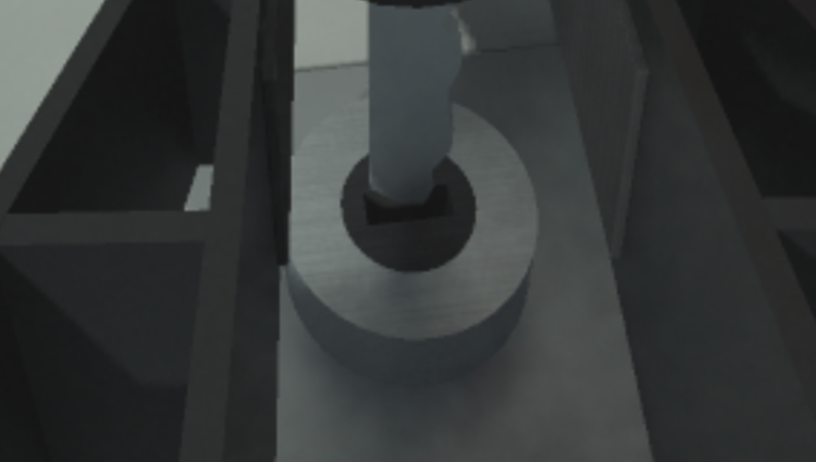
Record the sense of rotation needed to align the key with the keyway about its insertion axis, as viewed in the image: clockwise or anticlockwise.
anticlockwise
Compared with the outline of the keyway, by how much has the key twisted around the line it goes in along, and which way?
Clockwise, 6°.
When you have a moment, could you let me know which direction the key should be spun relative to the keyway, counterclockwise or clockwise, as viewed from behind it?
Counterclockwise
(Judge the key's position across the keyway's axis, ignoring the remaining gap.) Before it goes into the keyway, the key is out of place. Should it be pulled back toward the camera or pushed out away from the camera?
Pushed out
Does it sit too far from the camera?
No.
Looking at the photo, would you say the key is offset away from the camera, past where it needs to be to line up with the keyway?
No
